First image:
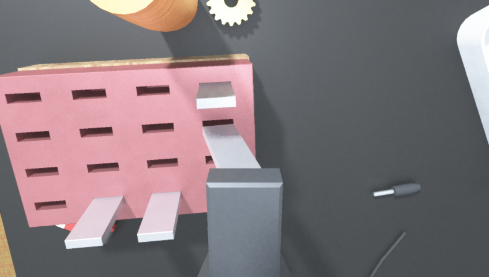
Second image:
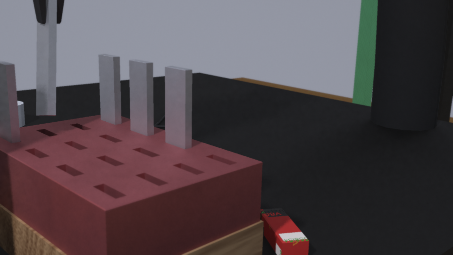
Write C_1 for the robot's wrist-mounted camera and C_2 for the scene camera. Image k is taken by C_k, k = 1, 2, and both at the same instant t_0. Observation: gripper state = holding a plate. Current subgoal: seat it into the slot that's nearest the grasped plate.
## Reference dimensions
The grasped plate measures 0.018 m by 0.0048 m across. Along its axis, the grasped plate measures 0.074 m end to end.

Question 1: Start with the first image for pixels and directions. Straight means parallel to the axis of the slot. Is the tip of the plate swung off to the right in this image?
No.

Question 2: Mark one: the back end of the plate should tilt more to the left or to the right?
left

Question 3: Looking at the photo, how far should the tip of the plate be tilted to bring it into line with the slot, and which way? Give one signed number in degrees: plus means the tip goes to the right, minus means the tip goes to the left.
10.9°

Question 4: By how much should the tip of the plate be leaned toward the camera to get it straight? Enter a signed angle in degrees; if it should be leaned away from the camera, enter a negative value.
-9.2°
